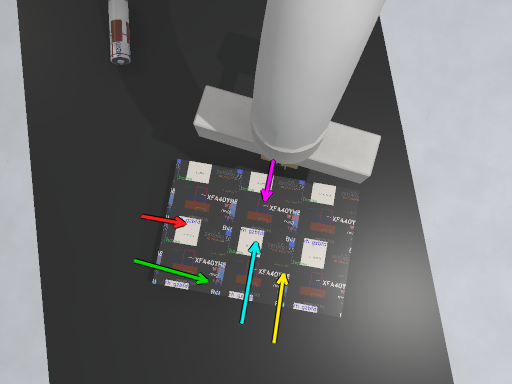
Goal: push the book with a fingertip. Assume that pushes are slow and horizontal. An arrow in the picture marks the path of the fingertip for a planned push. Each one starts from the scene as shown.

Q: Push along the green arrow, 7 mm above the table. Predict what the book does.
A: It slides, and turns counterclockwise by about 15° (seen from above).

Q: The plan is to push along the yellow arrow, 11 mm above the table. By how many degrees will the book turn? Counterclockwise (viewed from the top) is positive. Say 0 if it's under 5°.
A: 11
